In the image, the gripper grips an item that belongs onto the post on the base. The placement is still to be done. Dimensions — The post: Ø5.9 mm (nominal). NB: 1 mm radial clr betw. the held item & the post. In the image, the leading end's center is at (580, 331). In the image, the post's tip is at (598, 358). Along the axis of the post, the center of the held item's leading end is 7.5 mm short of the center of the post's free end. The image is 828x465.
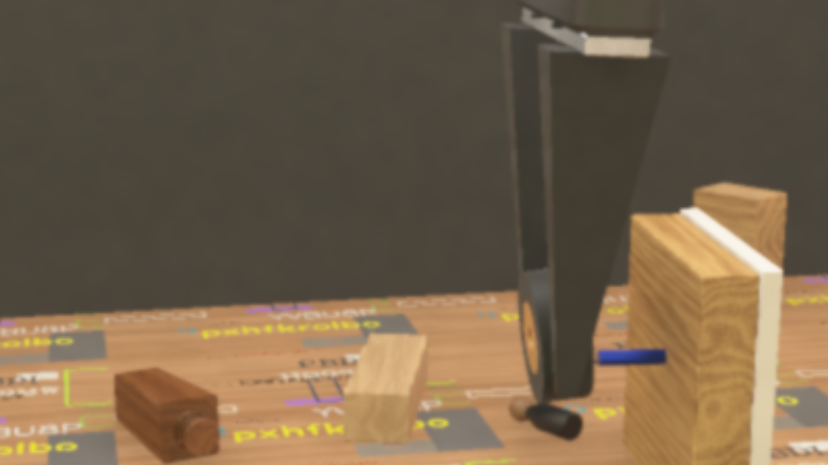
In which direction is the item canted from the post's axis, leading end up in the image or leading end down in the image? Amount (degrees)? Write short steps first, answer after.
Leading end at (580, 331)
10 mm back along its center line: (552, 335)
If it were straight, that would be at (552, 332)
The difference has a component of 2.6 px down in the image
At about 2.84 px/mm, that's 2.6 / 2.84 = 0.9 mm
Its rear end leans asin(0.9 / 10) = 5° that way, so its leading end points up in the image
=> Up, 5°
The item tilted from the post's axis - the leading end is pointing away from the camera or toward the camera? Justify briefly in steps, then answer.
If it were straight, the item would be seen about 78° from end-on
It's seen about 80° from end-on
Its rear end leans 80 - 78 = 2° away from the camera, so its leading end points toward the camera
=> Toward
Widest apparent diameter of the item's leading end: 132 px
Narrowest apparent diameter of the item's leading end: 23 px
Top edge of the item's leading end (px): (572, 265)
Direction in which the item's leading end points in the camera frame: [0.99, -0.12, 0.02]
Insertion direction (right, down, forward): [1.00, -0.03, 0.05]
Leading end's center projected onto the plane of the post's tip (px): (601, 330)
